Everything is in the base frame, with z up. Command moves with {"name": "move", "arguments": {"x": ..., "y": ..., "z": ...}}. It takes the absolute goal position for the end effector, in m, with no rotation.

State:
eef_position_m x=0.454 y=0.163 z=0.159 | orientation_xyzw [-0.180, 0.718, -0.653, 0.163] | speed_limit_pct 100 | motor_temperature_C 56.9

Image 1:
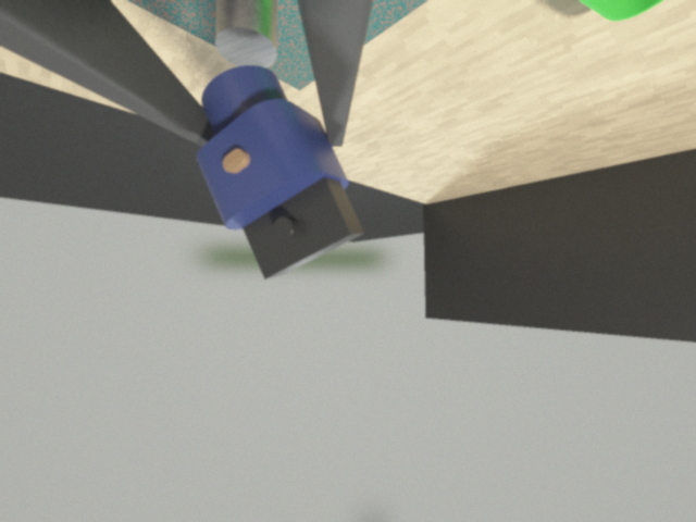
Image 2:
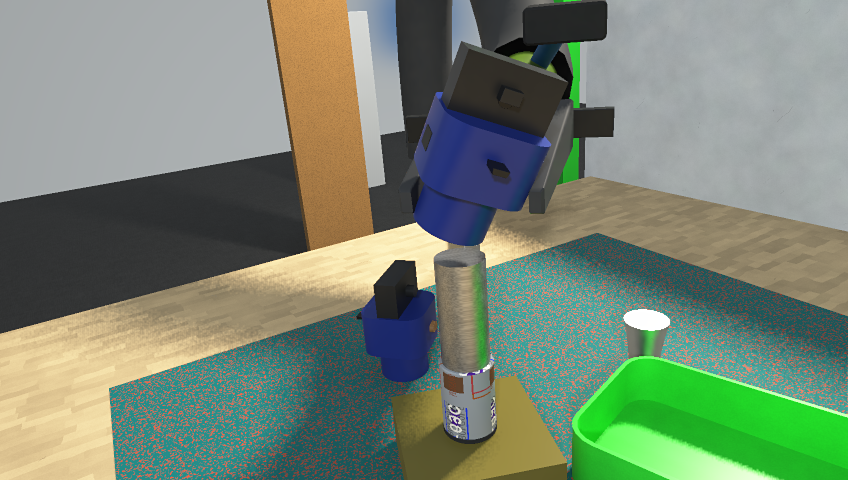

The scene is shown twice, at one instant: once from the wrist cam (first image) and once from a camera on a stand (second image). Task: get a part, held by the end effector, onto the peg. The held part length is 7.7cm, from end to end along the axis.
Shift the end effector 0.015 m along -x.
{"name": "move", "arguments": {"x": 0.439, "y": 0.163, "z": 0.159}}
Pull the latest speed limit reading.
100%
